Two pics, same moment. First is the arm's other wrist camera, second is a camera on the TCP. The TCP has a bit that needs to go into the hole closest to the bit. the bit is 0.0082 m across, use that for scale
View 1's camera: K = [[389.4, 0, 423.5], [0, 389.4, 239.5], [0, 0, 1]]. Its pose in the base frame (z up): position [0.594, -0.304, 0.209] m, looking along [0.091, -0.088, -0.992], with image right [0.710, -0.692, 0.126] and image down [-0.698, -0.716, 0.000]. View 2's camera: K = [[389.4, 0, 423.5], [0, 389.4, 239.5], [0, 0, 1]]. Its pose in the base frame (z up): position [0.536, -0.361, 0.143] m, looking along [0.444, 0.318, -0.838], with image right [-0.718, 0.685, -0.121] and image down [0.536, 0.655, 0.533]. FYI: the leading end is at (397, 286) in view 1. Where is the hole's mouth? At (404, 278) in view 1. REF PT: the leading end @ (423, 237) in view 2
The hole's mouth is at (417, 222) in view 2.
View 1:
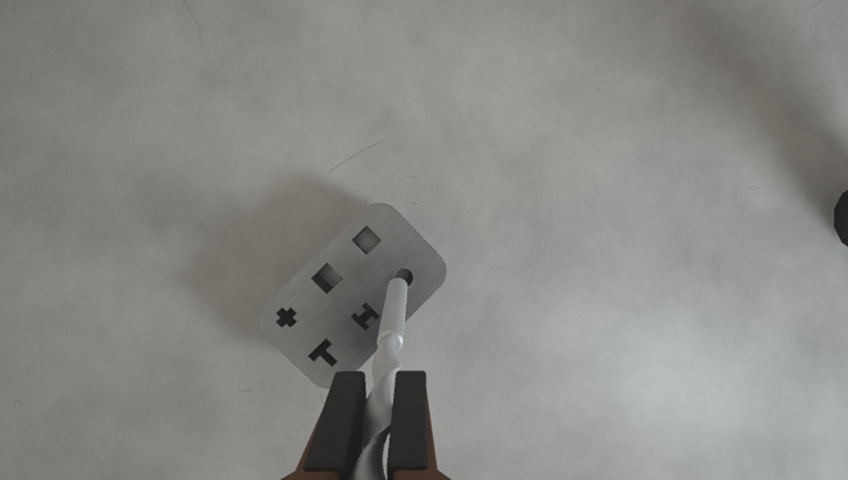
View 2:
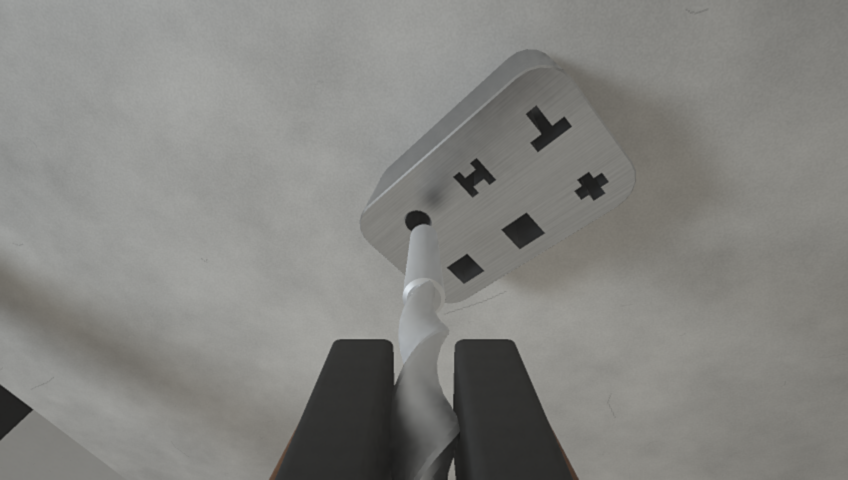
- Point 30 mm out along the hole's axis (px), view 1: (410, 286)
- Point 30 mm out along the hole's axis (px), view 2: (402, 279)
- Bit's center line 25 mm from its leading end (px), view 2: (423, 265)
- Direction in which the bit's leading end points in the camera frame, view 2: [0.00, -0.27, 0.96]
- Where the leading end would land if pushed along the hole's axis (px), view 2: (428, 218)
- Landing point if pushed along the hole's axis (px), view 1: (396, 283)
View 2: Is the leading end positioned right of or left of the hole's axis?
Right
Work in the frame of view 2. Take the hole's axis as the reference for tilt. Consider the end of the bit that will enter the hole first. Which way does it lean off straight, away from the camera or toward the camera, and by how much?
Away from the camera, 18°
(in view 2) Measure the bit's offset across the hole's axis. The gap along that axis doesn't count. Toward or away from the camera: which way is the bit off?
Toward the camera
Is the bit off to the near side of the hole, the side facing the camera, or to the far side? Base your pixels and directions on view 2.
near
